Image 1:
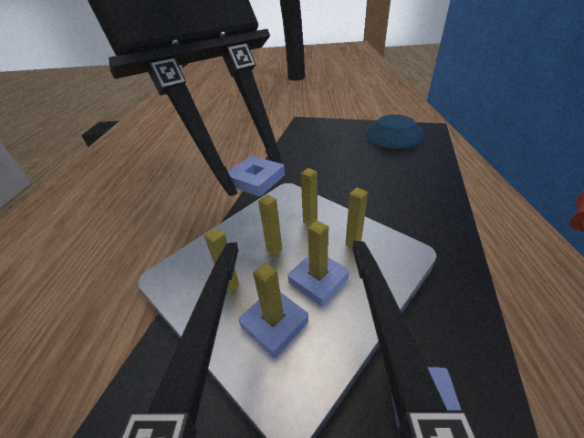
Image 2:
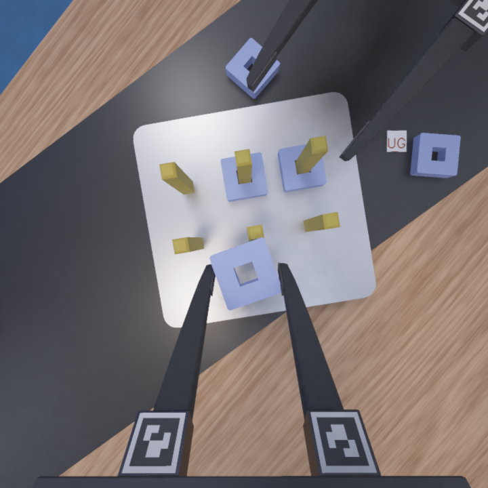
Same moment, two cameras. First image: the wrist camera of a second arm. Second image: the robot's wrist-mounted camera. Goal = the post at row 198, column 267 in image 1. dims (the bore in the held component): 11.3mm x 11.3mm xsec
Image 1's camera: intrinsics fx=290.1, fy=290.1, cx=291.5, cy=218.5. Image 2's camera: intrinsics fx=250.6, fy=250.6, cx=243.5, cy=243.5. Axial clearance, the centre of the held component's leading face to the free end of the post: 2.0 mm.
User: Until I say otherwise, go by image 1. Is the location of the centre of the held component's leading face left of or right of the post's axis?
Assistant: left
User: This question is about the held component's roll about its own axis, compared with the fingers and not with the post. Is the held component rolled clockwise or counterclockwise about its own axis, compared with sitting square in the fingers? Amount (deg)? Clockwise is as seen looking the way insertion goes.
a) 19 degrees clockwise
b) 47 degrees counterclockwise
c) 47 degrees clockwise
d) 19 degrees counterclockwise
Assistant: d
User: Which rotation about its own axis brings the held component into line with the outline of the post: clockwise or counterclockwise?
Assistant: clockwise
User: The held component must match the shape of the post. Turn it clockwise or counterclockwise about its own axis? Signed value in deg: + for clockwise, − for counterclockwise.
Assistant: 10
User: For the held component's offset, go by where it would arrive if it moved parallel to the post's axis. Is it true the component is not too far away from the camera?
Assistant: No
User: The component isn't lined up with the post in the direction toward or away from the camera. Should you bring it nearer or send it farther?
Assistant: Nearer
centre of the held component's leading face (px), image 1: (256, 179)
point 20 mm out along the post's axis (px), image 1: (263, 174)
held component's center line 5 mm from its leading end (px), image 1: (255, 174)
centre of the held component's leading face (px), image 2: (246, 272)
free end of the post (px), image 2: (255, 233)
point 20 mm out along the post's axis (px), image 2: (257, 232)
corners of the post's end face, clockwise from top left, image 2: (249, 228), (260, 226), (262, 237), (251, 239)
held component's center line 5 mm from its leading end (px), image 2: (246, 273)
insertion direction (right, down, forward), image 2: [0.01, -0.02, 1.00]
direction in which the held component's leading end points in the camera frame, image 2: [0.01, -0.02, 1.00]
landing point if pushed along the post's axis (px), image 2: (246, 271)
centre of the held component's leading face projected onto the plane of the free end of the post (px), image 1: (256, 182)
